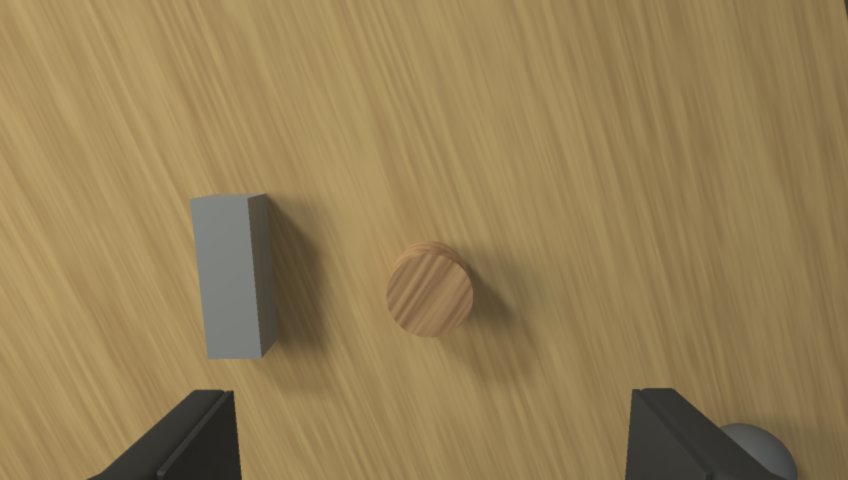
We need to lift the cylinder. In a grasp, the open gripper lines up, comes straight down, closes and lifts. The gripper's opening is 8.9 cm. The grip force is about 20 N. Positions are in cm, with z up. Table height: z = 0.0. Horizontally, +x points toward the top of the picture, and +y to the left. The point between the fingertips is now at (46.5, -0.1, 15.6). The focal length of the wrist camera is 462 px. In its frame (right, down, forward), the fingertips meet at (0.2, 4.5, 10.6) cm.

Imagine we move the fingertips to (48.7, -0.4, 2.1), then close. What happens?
It slips out as the fingers close.

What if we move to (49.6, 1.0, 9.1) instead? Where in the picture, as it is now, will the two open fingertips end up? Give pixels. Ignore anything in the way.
(277, 245) and (528, 243)

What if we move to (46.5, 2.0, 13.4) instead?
(195, 388) and (518, 387)

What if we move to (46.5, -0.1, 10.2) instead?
(302, 341) and (561, 340)
